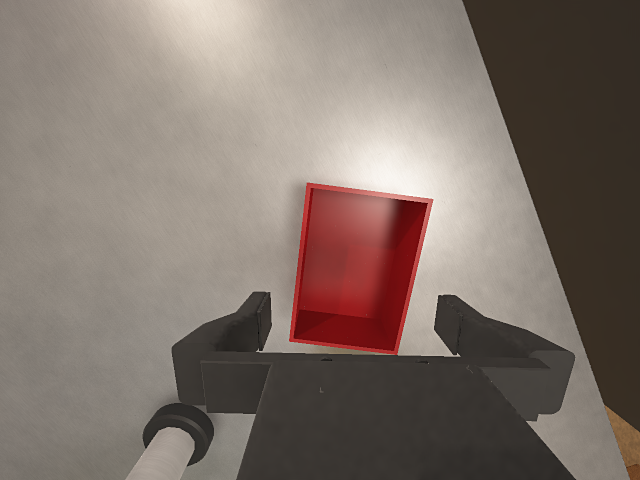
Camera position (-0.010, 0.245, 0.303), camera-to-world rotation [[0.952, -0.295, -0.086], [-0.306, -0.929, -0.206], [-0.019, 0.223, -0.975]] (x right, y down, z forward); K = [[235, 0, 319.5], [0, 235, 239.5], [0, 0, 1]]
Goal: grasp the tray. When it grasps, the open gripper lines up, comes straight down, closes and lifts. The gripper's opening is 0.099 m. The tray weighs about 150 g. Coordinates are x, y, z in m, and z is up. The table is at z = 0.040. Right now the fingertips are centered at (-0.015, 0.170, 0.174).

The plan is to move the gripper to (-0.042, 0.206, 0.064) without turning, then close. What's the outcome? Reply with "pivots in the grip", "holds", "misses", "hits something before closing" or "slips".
holds

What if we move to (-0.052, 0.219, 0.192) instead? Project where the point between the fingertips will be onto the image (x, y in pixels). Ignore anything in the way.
(260, 261)

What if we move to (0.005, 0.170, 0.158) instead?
(380, 289)
